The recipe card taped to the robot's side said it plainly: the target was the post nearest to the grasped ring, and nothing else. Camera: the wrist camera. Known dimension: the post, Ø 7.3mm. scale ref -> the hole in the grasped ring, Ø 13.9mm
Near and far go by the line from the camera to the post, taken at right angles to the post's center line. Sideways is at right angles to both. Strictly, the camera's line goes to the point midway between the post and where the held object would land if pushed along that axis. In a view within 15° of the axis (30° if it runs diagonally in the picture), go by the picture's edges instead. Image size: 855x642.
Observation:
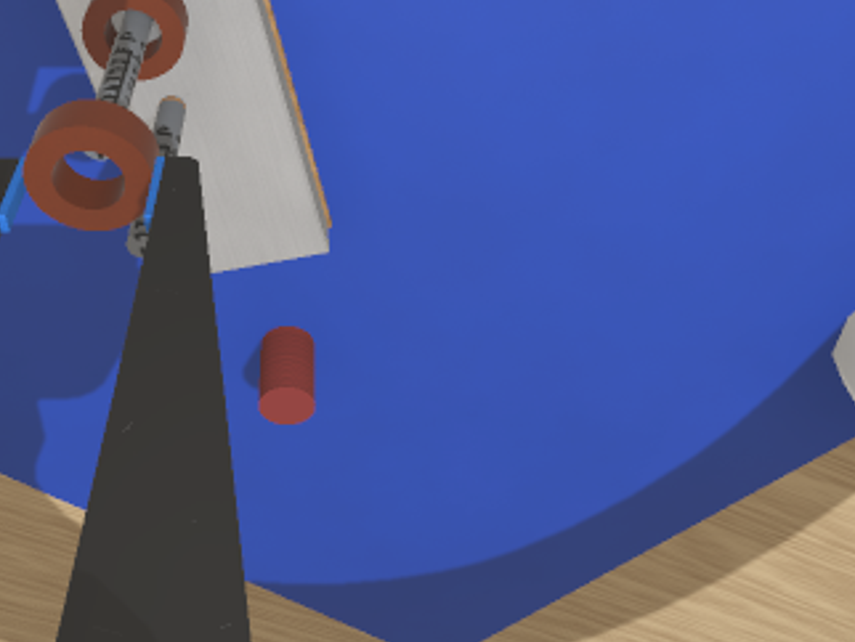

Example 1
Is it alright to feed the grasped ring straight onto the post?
Yes. It's lined up and straight, so slide it straight on.
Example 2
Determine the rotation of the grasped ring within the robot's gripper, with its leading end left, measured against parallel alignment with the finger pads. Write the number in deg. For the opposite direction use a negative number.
0
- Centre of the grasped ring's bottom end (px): (97, 151)
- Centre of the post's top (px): (99, 145)
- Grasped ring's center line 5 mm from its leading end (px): (93, 166)
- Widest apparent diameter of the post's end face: 37 px
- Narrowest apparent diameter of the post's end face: 29 px
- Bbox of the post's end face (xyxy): [80, 129, 117, 160]
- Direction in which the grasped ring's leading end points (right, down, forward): [0.01, -0.59, 0.81]
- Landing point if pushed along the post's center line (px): (99, 146)
